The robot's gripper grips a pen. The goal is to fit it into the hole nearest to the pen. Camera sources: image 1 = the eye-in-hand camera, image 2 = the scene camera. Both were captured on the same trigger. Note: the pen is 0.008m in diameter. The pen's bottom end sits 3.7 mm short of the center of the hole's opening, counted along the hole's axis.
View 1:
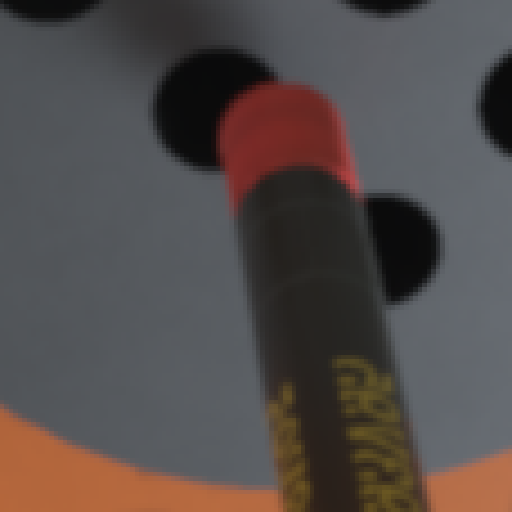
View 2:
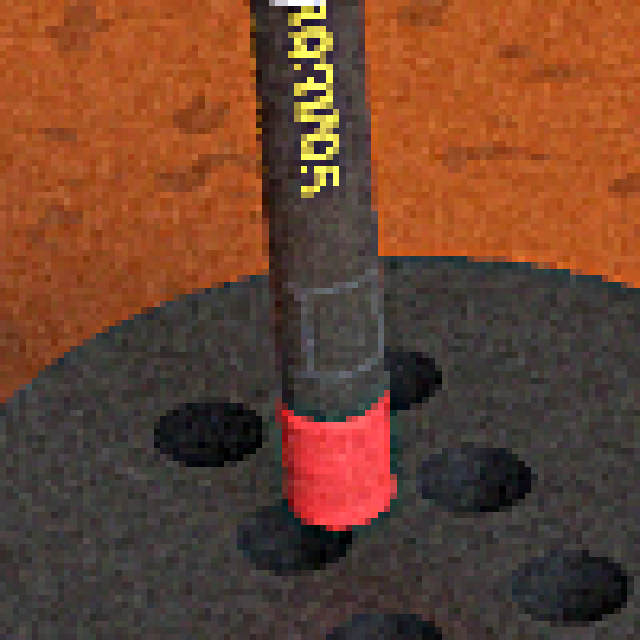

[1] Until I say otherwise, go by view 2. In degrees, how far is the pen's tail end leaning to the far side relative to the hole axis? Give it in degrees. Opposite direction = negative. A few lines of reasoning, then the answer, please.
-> Leading end at (339, 502)
30 mm back along its center line: (317, 177)
If it were straight, that would be at (324, 162)
The difference has a component of 13.5 px to the near side
At about 7.54 px/mm, that's 13.5 / 7.54 = 1.8 mm
Its tail end leans asin(1.8 / 30) = 3° that way, so its leading end points to the far side
Final answer: -3

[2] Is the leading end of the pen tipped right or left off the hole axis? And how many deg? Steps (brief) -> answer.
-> Leading end at (339, 502)
30 mm back along its center line: (317, 177)
If it were straight, that would be at (324, 162)
The difference has a component of 8.1 px left
At about 14.11 px/mm, that's 8.1 / 14.11 = 0.6 mm
Its tail end leans asin(0.6 / 30) = 1° that way, so its leading end points right
Final answer: Right, 1°
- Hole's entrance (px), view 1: (219, 111)
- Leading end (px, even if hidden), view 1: (280, 130)
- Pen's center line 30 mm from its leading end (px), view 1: (335, 402)
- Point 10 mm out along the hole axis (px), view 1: (233, 183)
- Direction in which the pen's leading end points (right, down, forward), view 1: [-0.14, -0.68, 0.72]
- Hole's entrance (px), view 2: (294, 537)
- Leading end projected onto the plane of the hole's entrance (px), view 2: (341, 542)
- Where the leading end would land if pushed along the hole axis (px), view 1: (274, 103)
